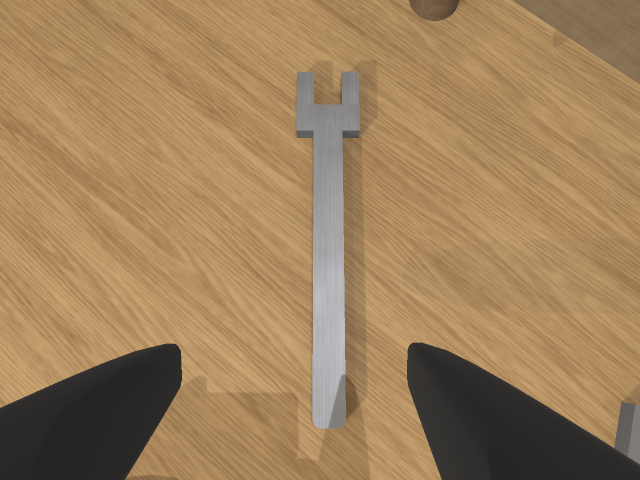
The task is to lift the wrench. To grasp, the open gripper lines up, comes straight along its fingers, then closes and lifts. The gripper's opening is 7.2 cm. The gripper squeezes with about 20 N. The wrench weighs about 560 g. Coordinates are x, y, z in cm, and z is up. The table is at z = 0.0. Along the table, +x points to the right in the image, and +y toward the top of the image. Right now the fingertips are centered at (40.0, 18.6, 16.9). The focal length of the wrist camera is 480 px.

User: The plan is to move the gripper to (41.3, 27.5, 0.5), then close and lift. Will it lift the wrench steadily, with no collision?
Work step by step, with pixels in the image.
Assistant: Open fingertips: (278, 230) and (381, 230)
Their height above the table: 0.5 cm
Way in: clear.
The fingers overlap it by 1.0 cm from their tips.
Width at the pads: 2.0 cm
Once gripped, the pads press on it head-on.
Weight: about 560 g
Center of mass: (328, 219)
The pads can hold that.
Answer: Yes.
